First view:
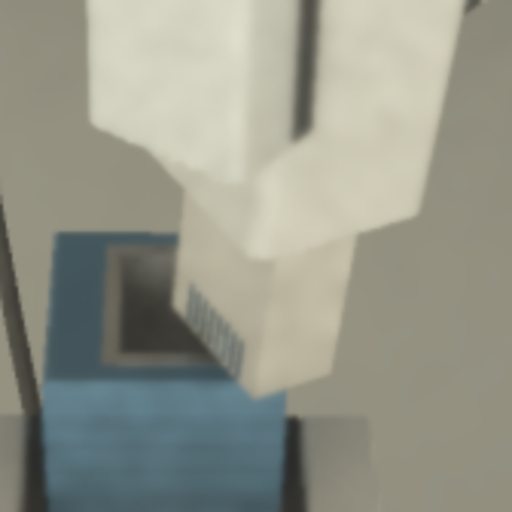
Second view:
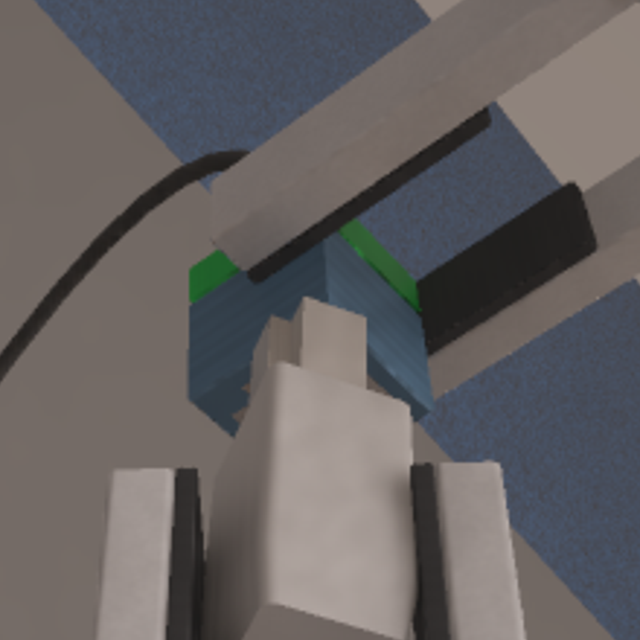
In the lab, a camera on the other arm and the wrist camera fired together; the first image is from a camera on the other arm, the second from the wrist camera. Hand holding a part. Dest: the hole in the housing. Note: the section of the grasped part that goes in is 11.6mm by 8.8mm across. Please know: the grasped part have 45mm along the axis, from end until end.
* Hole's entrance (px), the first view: (164, 303)
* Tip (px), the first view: (249, 341)
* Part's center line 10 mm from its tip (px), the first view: (265, 234)
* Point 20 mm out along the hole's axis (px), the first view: (164, 82)
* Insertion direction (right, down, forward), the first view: [0.01, 0.76, 0.65]
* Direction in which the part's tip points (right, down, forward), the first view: [-0.07, 0.77, 0.64]
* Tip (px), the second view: (313, 349)
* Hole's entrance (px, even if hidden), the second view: (312, 407)
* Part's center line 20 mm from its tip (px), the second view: (309, 479)
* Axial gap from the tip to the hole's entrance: 0.6 mm
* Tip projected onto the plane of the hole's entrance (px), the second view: (313, 345)
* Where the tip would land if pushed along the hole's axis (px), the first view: (249, 347)

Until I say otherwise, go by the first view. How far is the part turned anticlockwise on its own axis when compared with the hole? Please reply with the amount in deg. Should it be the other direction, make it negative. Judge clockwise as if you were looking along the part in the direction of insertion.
+30

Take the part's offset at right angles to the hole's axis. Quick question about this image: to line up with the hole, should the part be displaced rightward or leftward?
It should be displaced leftward.

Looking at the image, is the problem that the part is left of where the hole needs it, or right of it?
It's right of it.

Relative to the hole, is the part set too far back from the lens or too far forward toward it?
Too far forward toward the lens, 4.9 mm.

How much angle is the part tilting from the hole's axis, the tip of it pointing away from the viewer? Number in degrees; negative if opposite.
-1

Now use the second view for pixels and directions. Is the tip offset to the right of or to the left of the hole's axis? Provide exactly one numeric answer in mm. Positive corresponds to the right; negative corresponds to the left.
+0.5
